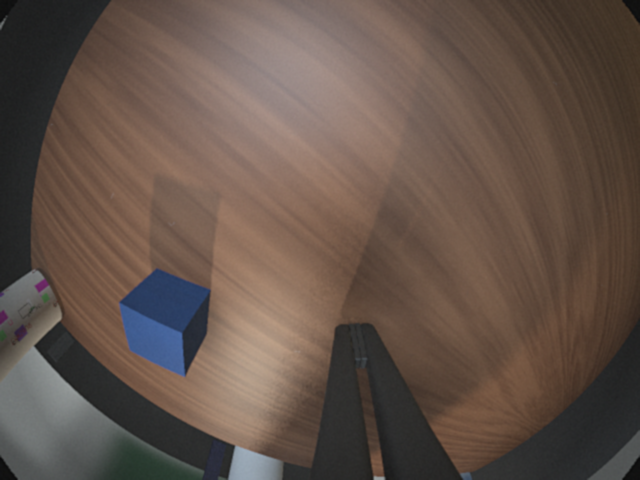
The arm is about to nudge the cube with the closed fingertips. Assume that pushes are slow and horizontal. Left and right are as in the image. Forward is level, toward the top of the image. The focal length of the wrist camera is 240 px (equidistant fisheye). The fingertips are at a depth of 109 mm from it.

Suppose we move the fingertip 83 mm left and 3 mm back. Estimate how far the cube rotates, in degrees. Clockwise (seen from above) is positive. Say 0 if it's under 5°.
33
